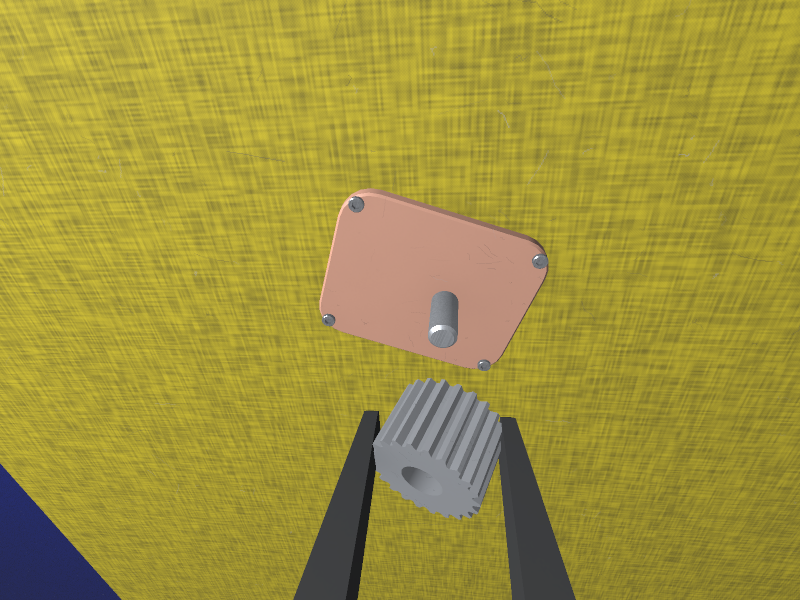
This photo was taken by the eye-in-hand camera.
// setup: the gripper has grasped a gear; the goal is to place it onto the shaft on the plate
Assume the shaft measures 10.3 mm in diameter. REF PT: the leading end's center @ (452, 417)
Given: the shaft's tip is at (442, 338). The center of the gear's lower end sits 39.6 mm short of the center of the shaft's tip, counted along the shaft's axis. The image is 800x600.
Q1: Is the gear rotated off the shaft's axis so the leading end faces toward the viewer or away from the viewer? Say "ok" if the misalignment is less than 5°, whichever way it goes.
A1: toward

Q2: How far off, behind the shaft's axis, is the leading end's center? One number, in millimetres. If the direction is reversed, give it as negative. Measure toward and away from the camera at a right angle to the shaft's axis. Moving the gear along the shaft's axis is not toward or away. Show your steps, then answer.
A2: Leading end at (452, 417), shaft at (442, 338)
Gap along the axis ≈ 39.6 mm
Pushed straight on, it lands at (455, 326)
Its miss has a component of 13.2 px toward the viewer
Scale that way ≈ 2.3 px/mm
Offset = 13.2 / 2.3 = 5.7 mm
Answer: -5.7

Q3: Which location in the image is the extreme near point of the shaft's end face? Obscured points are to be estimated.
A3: (442, 329)

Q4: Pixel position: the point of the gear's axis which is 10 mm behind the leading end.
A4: (437, 447)

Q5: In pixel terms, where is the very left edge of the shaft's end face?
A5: (431, 338)

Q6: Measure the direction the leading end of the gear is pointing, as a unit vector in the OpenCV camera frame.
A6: [0.45, -0.60, 0.66]

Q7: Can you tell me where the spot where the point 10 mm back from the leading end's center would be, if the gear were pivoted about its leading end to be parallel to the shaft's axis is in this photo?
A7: (451, 448)
